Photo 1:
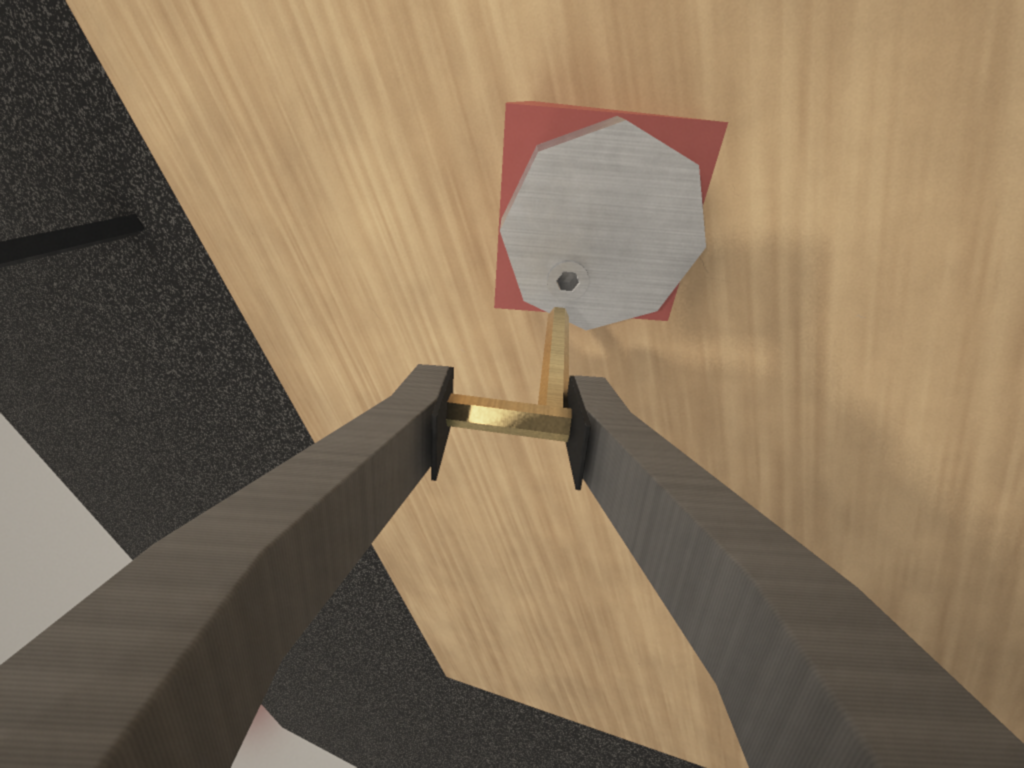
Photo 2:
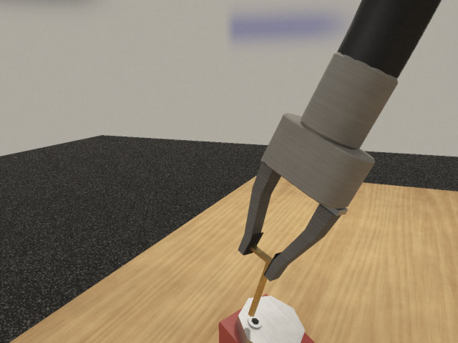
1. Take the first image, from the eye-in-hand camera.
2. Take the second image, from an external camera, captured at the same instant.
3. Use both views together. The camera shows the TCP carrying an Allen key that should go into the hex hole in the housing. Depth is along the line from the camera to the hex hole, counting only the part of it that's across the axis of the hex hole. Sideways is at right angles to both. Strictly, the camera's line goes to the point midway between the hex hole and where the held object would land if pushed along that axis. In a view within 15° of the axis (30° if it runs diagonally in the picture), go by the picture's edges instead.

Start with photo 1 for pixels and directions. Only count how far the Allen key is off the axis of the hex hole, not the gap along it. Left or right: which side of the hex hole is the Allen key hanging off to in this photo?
left

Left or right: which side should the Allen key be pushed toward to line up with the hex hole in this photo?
right

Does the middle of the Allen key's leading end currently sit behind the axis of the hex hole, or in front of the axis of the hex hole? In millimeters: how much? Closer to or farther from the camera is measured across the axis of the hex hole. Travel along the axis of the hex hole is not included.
Behind, 7.4 mm

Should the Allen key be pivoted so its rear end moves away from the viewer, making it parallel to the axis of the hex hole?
Yes

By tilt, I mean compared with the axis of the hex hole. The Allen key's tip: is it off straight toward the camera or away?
Away, by 7°.

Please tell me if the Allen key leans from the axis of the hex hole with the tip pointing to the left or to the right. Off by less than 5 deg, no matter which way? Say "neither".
neither

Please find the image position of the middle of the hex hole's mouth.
[567, 282]

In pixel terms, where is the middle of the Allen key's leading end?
[558, 315]

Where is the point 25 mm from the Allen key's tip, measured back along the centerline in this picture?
[557, 341]

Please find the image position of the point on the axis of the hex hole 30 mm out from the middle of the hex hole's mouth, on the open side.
[575, 315]

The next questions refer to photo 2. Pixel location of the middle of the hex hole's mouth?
[255, 321]

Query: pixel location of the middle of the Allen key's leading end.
[251, 314]

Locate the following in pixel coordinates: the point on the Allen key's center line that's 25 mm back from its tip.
[257, 297]

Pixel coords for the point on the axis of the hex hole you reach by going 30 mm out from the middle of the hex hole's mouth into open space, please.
[262, 303]

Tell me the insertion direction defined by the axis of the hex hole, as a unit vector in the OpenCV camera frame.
[-0.24, 0.83, 0.50]

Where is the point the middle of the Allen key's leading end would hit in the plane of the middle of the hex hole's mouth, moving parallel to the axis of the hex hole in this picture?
[247, 322]

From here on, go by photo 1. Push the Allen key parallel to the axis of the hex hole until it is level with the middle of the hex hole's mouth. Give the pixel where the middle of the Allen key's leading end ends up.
[556, 301]

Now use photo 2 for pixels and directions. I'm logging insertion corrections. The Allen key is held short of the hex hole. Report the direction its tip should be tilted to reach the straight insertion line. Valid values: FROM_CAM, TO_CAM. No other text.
FROM_CAM
